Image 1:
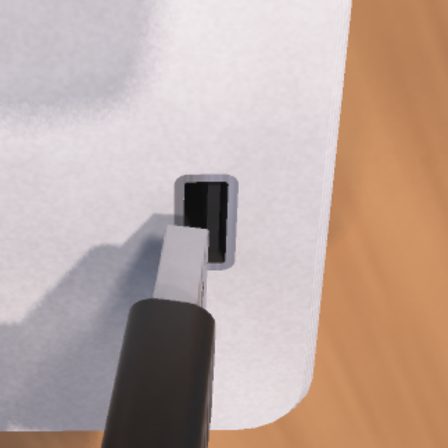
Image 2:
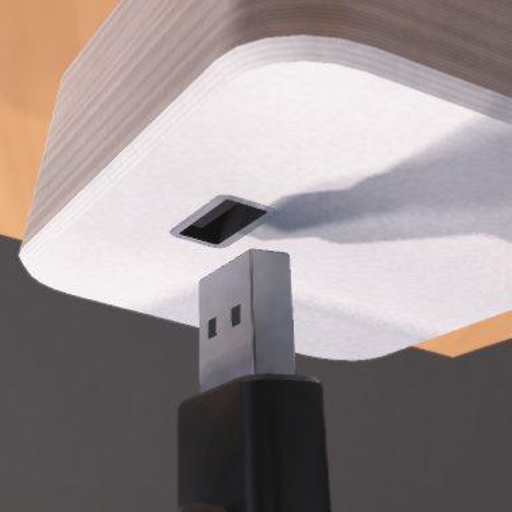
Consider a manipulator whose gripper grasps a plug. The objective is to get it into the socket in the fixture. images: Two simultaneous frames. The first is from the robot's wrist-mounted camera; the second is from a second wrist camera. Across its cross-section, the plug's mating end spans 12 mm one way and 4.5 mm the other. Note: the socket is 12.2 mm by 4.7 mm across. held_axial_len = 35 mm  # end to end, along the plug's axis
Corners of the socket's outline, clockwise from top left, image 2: [178, 233], [226, 198], [269, 211], [217, 244]
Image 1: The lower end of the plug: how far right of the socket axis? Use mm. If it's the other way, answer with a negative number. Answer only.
-2
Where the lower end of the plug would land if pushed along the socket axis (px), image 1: [185, 234]
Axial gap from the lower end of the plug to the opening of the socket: 5 mm
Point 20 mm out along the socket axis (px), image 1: [216, 381]
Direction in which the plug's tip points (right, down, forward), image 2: [-0.03, -0.86, 0.50]
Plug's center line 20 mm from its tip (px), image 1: [160, 434]
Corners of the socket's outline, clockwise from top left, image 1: [184, 181], [228, 181], [225, 263], [183, 263]
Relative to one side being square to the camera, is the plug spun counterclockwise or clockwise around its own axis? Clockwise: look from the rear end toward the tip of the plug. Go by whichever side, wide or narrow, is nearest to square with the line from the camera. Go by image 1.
Counterclockwise
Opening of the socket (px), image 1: [205, 223]
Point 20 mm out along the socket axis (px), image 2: [195, 425]
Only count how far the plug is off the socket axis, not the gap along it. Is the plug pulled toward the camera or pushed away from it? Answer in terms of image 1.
pushed
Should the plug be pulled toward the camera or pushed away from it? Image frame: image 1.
pulled
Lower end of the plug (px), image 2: [242, 266]
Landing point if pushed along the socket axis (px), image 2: [247, 223]
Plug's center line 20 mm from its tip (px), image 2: [249, 483]
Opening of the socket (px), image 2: [221, 222]
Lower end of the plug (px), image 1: [186, 265]
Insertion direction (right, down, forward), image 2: [0.11, -0.83, 0.55]
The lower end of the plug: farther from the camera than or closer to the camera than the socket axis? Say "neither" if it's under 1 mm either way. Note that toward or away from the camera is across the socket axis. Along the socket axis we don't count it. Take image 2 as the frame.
neither
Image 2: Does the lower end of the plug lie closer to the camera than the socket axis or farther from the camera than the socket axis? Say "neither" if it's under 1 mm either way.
neither
